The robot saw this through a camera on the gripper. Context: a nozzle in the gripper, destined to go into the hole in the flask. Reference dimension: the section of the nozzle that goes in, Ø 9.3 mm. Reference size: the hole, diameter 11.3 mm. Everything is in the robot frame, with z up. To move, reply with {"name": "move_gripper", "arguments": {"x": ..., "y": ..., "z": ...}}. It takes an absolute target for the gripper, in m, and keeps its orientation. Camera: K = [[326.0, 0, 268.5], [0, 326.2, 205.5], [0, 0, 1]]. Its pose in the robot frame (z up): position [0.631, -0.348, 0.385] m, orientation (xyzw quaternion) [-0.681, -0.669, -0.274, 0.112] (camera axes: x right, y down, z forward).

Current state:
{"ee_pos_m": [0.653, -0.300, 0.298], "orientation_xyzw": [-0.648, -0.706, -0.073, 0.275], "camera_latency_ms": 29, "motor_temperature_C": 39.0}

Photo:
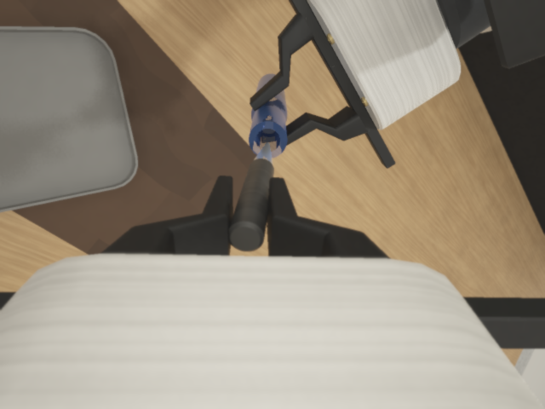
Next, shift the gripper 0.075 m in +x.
{"name": "move_gripper", "arguments": {"x": 0.728, "y": -0.300, "z": 0.298}}
